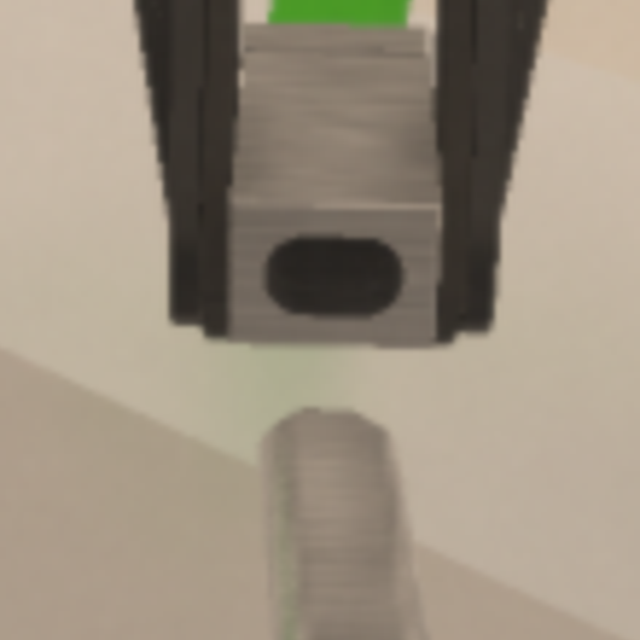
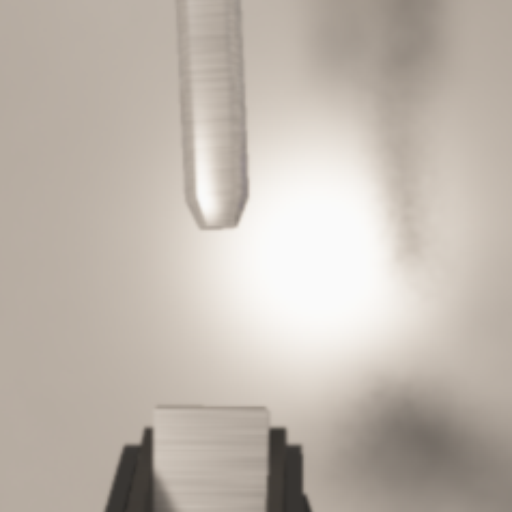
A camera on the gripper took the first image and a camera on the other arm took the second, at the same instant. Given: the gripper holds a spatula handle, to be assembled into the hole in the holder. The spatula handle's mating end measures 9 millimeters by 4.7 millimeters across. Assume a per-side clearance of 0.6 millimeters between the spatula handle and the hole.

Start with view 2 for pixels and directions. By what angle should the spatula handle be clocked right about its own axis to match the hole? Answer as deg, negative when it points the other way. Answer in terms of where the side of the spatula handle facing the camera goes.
3
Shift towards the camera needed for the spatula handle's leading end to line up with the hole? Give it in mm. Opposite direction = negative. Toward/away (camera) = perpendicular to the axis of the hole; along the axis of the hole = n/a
1
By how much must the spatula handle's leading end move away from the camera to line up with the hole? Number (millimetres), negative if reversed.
-1
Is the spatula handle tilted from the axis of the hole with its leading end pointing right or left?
right
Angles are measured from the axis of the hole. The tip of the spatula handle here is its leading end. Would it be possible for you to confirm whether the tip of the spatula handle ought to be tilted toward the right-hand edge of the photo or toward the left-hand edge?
It ought to be tilted toward the left-hand edge.
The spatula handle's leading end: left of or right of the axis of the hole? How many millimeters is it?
right, 1 mm
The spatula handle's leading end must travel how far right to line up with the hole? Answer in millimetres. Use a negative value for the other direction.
-1
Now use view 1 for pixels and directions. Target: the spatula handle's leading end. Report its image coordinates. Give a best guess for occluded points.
(325, 429)
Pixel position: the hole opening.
(333, 276)
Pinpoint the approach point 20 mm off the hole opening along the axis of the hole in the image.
(333, 383)
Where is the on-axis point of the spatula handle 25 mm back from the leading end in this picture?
(345, 599)
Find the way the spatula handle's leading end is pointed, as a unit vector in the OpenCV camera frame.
[-0.02, -0.57, 0.82]
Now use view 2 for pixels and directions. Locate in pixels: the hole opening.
(213, 407)
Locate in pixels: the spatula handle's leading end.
(218, 227)
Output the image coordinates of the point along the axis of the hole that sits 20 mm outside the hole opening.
(214, 260)
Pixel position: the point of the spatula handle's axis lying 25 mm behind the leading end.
(210, 44)
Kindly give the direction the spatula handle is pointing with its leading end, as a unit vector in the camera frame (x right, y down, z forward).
[0.05, 1.00, 0.01]
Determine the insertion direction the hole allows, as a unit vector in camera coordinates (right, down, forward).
[0.00, 1.00, 0.01]
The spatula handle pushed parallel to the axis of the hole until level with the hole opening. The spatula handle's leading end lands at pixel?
(217, 407)
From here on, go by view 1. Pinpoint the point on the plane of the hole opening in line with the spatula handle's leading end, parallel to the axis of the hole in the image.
(326, 294)
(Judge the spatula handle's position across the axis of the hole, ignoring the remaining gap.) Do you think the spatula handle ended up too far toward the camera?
No
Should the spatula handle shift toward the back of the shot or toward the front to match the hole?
Toward the front
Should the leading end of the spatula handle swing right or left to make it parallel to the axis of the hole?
right
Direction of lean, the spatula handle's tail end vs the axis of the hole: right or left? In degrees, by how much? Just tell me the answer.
right, 3°
